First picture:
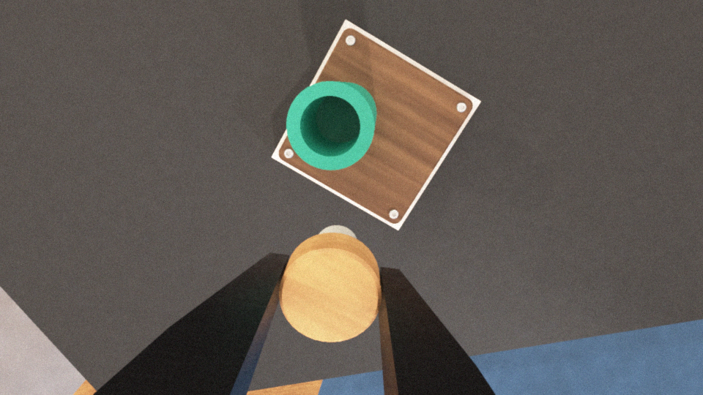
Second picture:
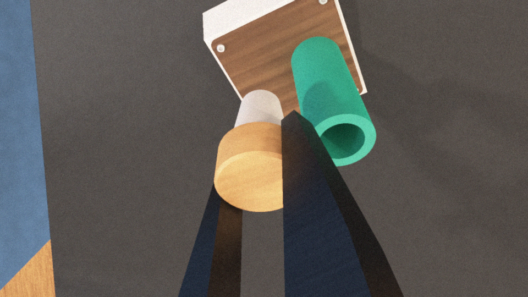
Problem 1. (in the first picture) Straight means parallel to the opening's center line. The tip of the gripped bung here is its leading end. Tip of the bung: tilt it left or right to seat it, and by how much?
Right by 2.8°

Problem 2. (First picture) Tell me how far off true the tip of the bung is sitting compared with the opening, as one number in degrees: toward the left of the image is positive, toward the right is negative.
2.8°

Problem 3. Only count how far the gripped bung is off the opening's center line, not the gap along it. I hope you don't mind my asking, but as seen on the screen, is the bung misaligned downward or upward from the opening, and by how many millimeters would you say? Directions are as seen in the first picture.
Downward, 43.1 mm

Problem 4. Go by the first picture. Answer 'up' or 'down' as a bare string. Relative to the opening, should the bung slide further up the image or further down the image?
up

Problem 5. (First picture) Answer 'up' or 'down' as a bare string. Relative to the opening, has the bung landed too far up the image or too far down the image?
down

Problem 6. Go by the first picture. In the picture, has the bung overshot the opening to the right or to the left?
It has overshot to the right.
